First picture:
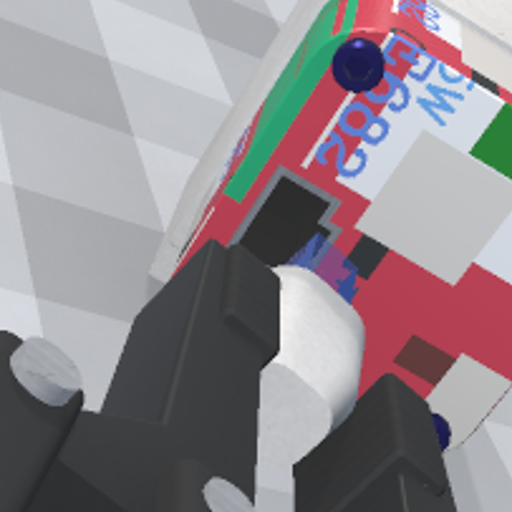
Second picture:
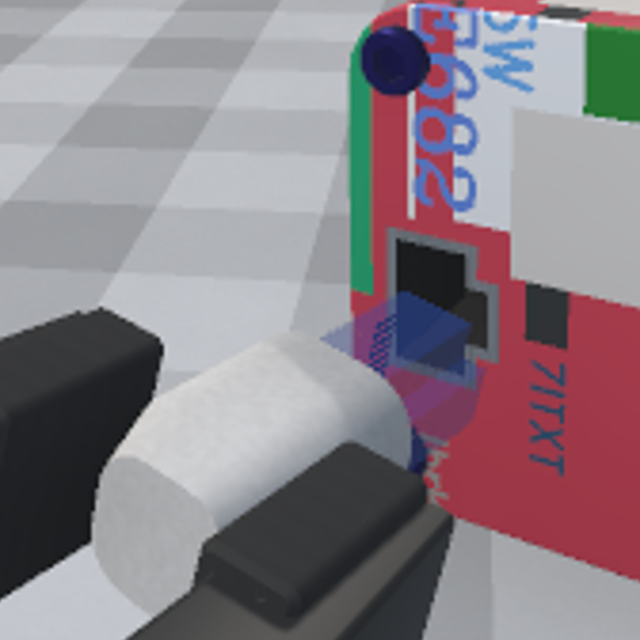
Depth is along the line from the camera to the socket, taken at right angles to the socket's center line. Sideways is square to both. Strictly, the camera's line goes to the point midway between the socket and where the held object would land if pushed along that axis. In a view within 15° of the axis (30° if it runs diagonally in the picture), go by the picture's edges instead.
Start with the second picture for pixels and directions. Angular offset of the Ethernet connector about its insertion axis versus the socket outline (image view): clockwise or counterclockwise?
clockwise
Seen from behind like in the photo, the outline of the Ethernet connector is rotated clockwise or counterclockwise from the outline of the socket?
clockwise
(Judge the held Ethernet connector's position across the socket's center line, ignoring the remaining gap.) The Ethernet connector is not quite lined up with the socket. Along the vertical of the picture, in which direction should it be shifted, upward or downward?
Upward
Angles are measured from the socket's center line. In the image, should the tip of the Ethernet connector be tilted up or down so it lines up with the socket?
up
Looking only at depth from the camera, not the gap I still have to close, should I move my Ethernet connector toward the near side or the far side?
Toward the far side.
